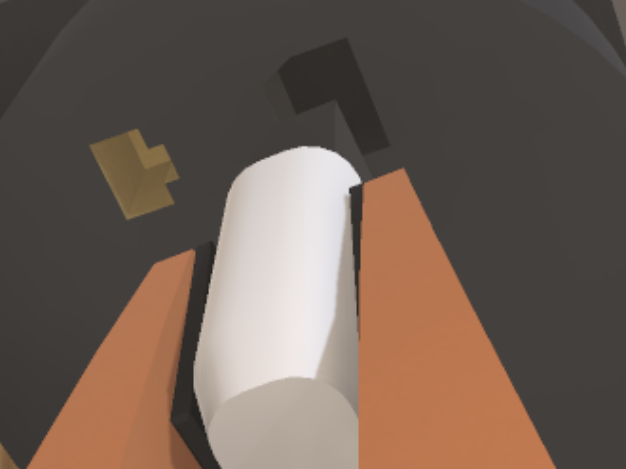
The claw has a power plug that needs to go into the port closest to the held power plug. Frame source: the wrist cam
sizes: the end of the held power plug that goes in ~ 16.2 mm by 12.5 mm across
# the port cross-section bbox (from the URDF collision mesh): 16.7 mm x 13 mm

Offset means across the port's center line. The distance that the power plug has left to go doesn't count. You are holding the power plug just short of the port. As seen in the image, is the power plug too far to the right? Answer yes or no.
No

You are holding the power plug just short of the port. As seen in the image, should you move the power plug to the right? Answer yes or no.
Yes

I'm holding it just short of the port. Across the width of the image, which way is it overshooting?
To the left.

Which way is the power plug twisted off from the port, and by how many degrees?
Counterclockwise, 3°

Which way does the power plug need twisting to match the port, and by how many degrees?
Clockwise, 3°

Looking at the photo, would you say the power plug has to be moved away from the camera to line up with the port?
No
